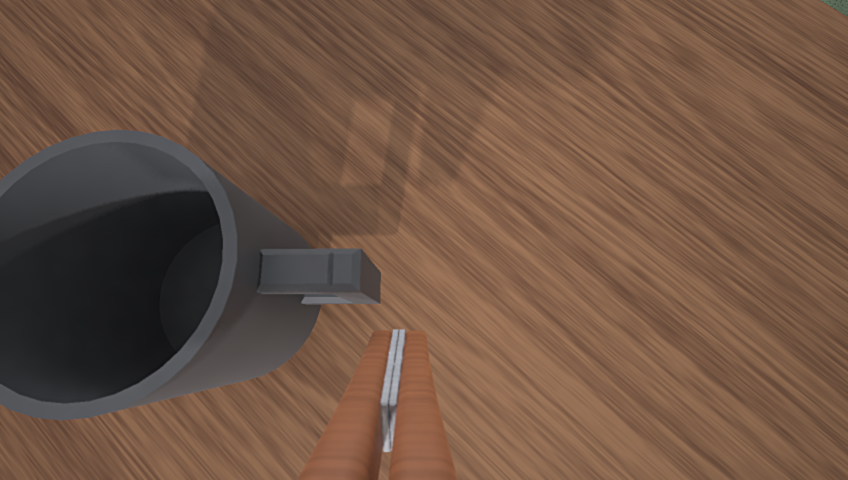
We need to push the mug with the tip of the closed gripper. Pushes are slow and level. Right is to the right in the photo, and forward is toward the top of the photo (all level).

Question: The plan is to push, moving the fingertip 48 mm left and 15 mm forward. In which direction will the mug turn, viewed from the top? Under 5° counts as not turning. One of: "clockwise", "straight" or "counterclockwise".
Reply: straight

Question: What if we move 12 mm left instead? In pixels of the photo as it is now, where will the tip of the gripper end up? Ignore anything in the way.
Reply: (358, 348)

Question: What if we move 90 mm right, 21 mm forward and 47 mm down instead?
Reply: (625, 292)
